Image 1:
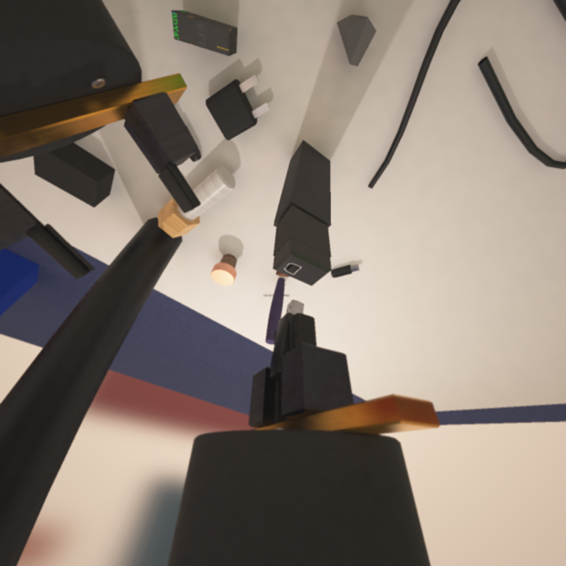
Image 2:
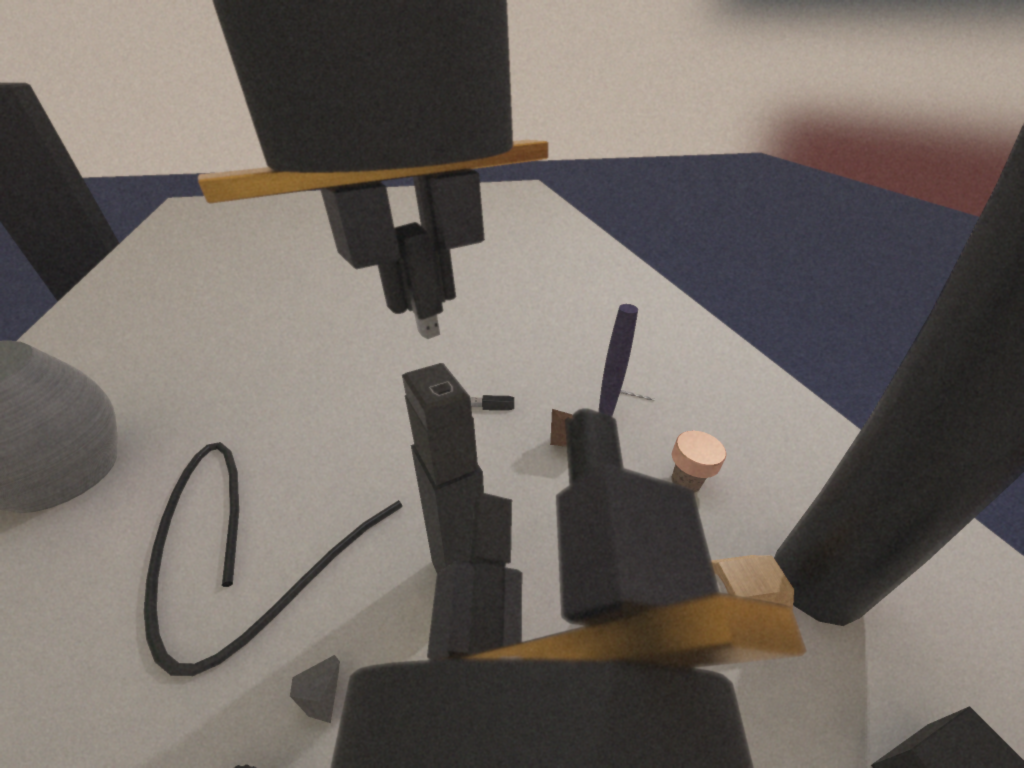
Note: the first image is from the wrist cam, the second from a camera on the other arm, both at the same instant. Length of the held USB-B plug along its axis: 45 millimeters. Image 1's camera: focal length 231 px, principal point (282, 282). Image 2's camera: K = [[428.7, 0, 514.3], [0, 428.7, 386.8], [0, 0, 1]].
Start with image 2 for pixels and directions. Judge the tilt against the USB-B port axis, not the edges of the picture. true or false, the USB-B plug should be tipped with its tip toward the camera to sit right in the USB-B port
true
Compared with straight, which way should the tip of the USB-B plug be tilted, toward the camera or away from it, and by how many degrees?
Toward the camera, 10°
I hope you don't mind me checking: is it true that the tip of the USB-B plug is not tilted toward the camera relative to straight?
Yes
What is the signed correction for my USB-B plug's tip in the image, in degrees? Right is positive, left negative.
-2°
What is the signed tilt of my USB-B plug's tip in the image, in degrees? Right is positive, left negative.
2°
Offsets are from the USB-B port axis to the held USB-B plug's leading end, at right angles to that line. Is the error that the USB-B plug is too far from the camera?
Yes
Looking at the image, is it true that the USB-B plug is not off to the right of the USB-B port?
Yes
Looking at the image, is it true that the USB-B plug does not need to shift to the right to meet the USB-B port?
No
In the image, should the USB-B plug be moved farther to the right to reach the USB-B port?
Yes
